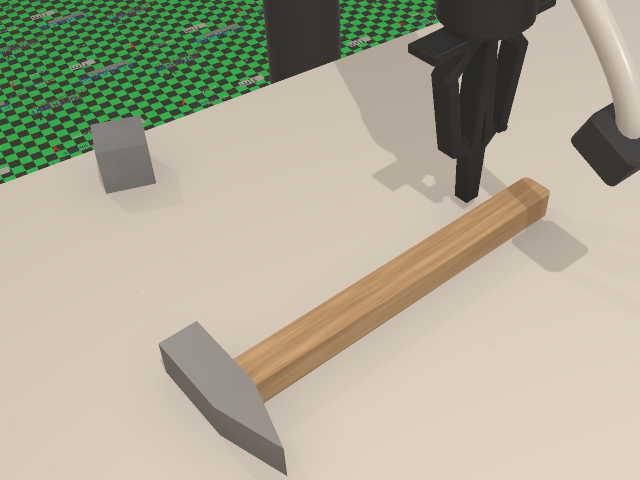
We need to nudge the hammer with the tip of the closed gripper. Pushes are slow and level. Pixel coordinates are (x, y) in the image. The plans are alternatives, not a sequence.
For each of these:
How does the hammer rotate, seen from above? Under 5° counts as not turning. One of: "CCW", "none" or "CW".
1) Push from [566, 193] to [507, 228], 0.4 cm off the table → none
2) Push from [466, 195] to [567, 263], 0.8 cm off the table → CW
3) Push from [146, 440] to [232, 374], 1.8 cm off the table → none
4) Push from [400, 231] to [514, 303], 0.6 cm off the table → CW
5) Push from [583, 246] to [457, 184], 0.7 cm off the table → CCW
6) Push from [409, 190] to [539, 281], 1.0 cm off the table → CW
